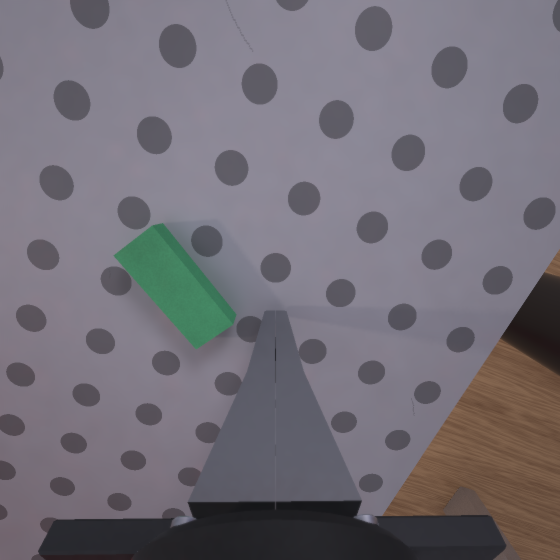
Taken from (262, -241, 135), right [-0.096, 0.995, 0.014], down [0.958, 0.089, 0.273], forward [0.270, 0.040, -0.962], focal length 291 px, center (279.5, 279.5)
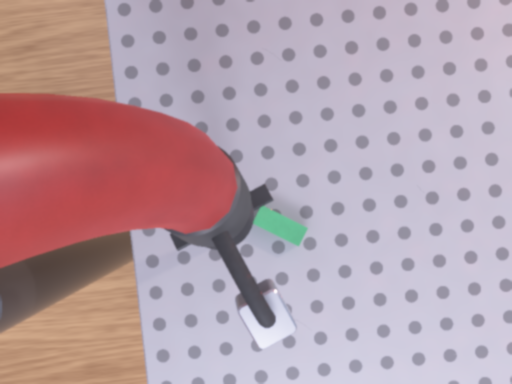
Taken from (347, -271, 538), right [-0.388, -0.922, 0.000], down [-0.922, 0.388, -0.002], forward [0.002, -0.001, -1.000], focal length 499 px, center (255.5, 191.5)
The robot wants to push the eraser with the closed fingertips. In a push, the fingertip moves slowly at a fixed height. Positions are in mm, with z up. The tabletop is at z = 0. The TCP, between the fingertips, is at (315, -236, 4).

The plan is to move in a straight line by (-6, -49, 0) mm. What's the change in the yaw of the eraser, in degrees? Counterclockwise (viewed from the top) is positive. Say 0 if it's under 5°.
-37

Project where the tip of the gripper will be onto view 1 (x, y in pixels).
(172, 294)
